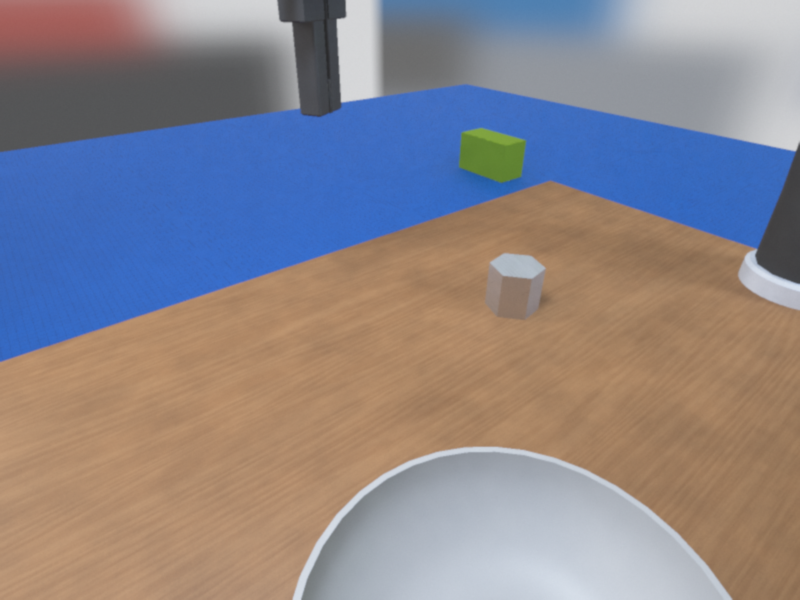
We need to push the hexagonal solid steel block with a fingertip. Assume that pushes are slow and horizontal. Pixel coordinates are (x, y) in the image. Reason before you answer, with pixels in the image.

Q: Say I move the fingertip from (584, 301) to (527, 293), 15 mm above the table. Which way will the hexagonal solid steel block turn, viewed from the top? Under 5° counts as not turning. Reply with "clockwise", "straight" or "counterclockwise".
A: Center of mass: (514, 286)
The line of the push goes through the center of mass.
That leaves almost no lever to turn it.
Answer: straight
